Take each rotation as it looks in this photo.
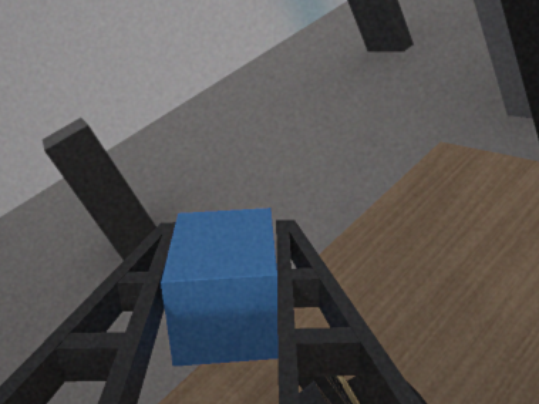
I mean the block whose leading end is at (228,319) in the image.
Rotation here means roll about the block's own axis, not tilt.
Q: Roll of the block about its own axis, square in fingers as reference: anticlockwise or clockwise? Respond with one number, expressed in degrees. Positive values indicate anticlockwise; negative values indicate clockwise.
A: +3

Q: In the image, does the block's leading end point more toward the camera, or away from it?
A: away
